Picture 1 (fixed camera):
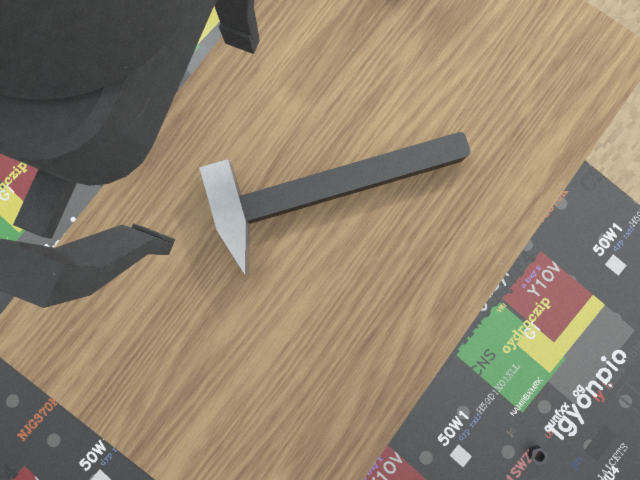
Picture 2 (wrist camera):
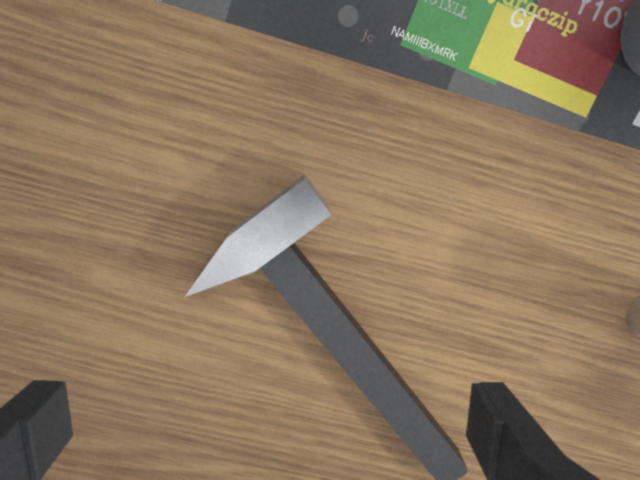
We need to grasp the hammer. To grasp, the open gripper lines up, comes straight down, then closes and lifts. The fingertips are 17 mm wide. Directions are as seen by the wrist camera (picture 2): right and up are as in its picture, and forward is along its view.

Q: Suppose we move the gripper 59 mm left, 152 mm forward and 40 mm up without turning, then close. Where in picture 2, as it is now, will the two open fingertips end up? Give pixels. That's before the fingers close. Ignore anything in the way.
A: [109, 249] and [290, 250]

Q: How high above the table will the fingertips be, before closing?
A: 12 mm

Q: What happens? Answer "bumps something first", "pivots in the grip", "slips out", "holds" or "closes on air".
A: bumps something first

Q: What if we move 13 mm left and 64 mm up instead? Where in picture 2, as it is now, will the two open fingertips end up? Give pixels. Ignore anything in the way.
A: [22, 174] and [420, 180]

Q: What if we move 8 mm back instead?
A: [52, 420] and [478, 421]

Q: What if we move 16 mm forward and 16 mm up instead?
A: [99, 335] and [451, 337]

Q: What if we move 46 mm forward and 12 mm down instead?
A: [137, 394] and [428, 394]

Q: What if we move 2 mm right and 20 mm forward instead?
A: [111, 384] and [453, 386]

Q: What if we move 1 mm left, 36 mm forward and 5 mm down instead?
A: [123, 385] and [432, 386]
